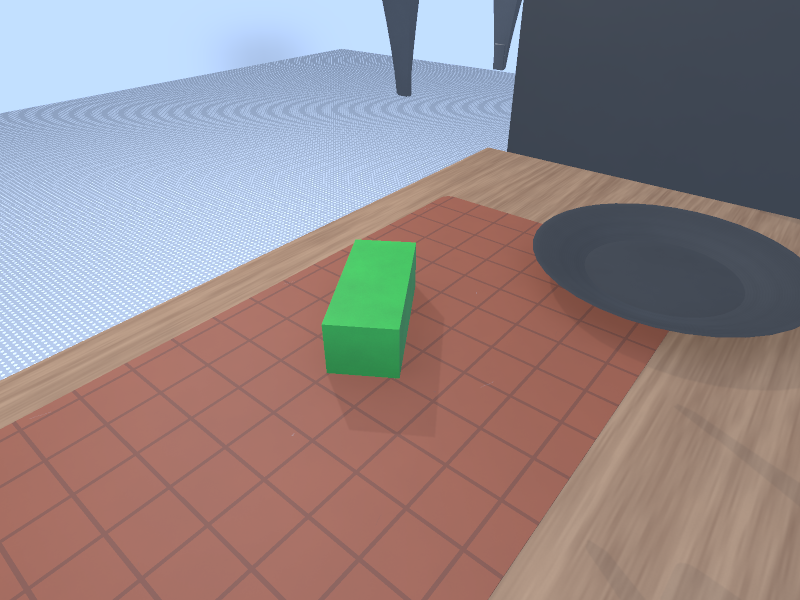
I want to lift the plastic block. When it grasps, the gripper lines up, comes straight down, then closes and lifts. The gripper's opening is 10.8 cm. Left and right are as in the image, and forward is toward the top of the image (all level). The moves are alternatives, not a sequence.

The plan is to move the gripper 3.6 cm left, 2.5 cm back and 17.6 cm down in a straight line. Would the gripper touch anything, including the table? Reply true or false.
true

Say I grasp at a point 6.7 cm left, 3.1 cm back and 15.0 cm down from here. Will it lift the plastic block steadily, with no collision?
No

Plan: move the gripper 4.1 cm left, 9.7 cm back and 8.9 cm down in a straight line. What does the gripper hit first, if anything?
Nothing

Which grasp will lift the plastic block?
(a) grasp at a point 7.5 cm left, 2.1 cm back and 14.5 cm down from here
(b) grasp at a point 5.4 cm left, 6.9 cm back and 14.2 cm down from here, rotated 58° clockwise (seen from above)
(b)

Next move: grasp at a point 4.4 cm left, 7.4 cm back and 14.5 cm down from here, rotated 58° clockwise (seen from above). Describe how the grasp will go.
It's held firmly, and lifts cleanly.

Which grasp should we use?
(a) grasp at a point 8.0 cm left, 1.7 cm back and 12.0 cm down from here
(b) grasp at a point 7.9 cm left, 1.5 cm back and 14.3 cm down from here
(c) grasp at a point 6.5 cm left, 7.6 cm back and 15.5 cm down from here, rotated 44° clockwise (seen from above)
(c)

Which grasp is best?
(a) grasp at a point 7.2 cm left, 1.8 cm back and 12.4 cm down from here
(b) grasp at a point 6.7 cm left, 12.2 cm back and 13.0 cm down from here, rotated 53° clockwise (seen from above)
(b)

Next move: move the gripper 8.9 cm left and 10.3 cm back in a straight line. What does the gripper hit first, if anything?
Nothing

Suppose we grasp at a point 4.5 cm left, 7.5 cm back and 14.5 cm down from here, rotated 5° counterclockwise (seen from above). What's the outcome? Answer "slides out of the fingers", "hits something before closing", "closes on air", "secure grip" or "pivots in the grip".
hits something before closing

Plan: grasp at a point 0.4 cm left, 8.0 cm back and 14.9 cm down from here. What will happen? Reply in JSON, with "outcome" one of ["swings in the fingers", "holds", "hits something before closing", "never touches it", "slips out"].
{"outcome": "hits something before closing"}

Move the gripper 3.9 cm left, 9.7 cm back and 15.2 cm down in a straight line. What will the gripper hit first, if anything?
The plastic block
